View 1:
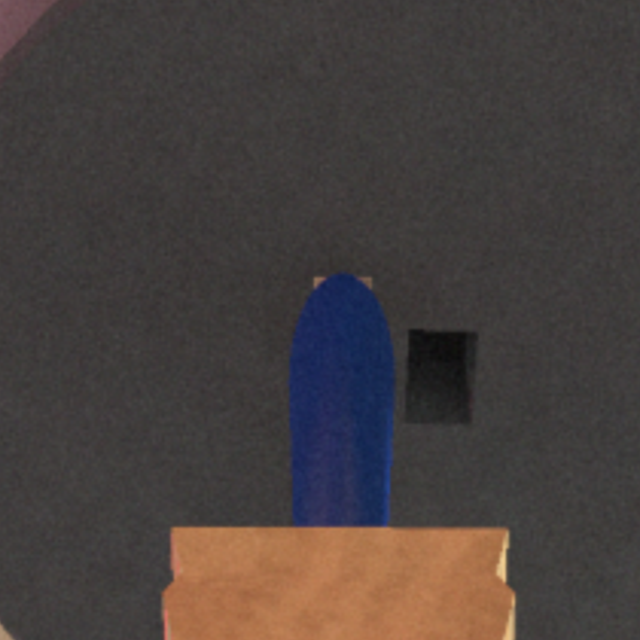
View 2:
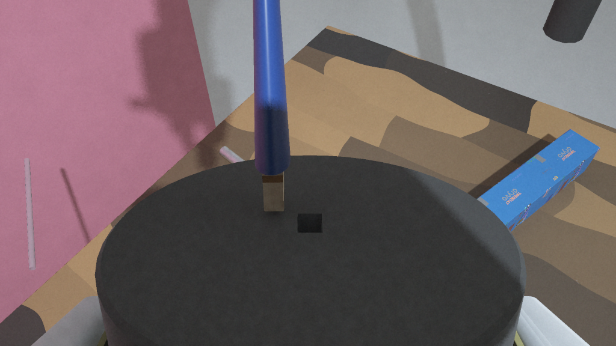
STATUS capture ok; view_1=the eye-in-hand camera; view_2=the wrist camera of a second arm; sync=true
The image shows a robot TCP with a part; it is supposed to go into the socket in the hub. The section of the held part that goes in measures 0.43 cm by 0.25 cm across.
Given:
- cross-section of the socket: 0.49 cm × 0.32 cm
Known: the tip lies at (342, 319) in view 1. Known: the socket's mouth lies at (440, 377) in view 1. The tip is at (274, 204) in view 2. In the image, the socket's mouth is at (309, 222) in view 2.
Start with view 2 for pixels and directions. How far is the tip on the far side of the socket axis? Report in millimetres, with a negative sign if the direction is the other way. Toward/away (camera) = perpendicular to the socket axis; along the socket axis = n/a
4
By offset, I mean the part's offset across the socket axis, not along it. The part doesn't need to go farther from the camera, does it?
No, it doesn't.
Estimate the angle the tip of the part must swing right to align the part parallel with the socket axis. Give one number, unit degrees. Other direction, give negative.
-0.5
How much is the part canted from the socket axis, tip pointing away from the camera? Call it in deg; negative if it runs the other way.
-1.5
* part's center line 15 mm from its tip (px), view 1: (340, 486)
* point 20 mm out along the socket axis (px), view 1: (462, 628)
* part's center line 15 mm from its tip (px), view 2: (270, 91)
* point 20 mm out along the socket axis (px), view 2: (310, 62)
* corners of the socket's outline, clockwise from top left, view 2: (297, 213), (321, 213), (322, 232), (296, 232)
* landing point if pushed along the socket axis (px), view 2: (274, 210)
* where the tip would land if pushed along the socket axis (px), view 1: (342, 310)
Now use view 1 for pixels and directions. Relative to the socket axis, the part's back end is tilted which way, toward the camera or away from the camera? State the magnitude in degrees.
1.5° toward
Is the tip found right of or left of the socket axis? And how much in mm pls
4 mm left
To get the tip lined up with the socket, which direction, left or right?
right
